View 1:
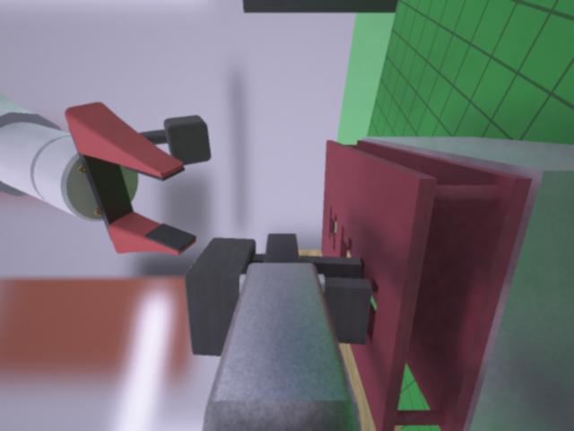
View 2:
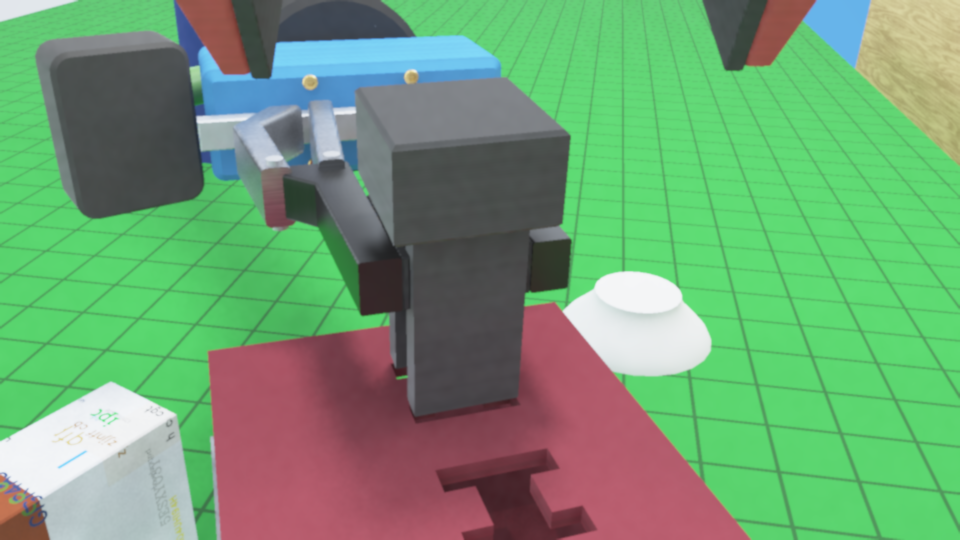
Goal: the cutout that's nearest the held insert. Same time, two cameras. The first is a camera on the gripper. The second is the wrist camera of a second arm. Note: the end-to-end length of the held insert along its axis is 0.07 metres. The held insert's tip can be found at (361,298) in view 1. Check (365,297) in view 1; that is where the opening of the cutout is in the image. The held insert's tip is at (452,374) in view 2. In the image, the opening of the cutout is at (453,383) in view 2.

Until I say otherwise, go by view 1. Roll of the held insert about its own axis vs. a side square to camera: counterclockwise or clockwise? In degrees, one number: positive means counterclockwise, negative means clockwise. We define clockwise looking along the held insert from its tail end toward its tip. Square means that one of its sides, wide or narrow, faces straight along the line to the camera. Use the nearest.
-33.6
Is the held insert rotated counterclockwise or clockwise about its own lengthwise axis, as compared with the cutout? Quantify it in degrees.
0.0 degrees
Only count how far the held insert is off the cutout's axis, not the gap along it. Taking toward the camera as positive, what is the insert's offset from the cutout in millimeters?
1 mm
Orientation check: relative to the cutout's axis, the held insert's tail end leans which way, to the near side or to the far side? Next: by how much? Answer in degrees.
2.3 degrees to the far side
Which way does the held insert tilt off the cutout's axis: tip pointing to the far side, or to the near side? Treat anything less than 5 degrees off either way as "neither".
neither
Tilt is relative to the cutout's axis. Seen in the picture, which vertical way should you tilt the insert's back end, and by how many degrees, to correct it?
Down, 2.7°
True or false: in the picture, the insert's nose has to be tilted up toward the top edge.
True
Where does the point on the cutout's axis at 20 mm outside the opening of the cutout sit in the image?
(320,297)
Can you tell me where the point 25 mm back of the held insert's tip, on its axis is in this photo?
(303,295)
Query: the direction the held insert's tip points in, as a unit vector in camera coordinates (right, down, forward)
[1.00, 0.03, -0.05]
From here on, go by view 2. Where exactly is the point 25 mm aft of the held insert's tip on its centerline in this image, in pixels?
(453,290)
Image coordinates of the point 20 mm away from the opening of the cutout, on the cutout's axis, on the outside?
(454,315)
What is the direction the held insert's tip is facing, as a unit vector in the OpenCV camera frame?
[-0.03, 0.86, 0.51]
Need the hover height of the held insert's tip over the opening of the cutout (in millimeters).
2
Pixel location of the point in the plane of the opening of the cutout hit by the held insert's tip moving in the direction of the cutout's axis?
(451,381)
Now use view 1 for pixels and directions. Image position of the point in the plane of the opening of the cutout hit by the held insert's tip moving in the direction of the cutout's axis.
(366,298)
